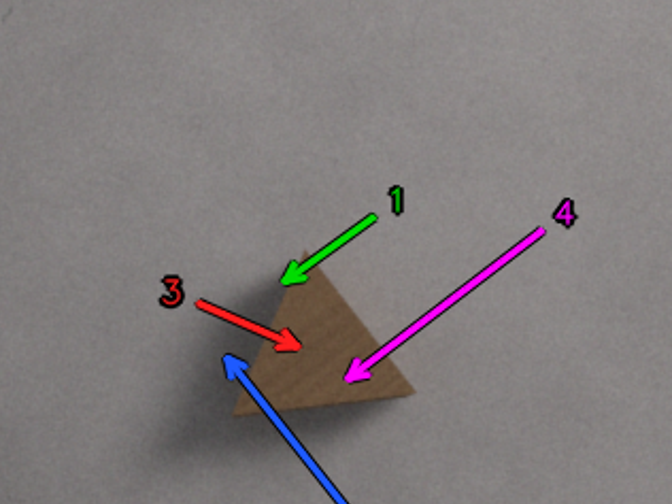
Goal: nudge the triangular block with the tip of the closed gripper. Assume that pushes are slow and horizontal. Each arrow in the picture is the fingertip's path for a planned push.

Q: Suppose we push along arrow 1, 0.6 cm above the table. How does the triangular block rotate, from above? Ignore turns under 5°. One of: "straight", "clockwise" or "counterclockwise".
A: counterclockwise

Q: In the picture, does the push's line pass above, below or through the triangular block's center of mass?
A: Above it

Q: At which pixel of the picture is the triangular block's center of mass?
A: (315, 354)

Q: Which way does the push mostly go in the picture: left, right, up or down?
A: left
